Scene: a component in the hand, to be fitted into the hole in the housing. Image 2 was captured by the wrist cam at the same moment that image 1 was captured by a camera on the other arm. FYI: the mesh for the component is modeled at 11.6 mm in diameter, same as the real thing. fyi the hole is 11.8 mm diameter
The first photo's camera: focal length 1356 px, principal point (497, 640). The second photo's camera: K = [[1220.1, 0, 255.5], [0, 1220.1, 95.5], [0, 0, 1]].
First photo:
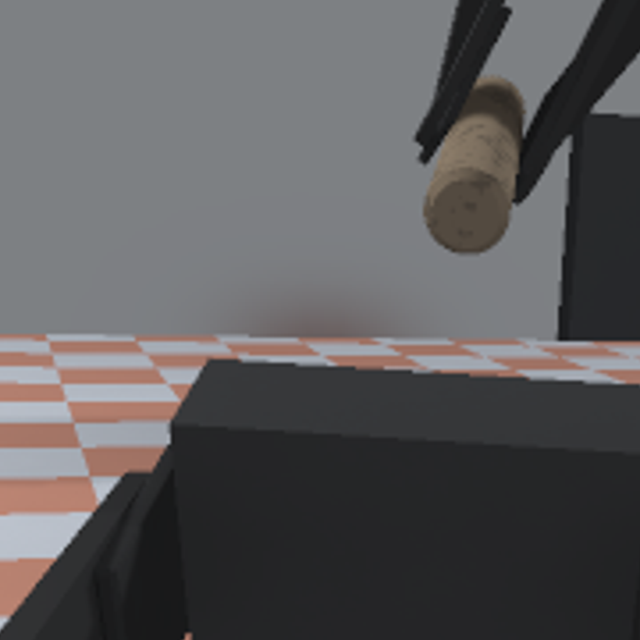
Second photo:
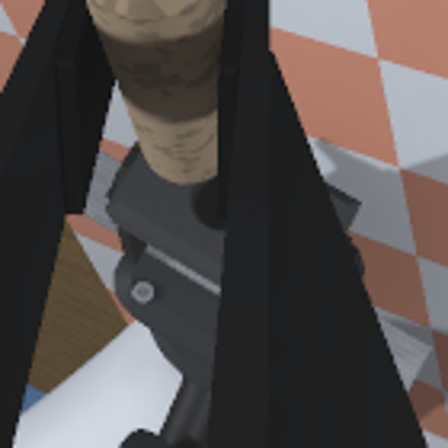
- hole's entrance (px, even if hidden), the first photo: (405, 487)
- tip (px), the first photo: (466, 214)
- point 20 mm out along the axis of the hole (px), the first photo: (425, 402)
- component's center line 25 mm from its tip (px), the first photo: (478, 165)
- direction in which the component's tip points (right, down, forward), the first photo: [-0.05, 0.55, -0.83]
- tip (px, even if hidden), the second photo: (188, 140)
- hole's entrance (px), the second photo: (224, 195)
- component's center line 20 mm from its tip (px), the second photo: (178, 95)
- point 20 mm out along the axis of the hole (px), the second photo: (221, 170)
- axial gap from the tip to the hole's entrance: 0.0653 m
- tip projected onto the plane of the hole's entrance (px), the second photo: (208, 232)
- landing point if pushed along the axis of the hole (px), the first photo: (416, 419)
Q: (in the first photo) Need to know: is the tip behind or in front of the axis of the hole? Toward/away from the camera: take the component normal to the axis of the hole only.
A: in front
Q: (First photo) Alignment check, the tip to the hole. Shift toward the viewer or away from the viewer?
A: away
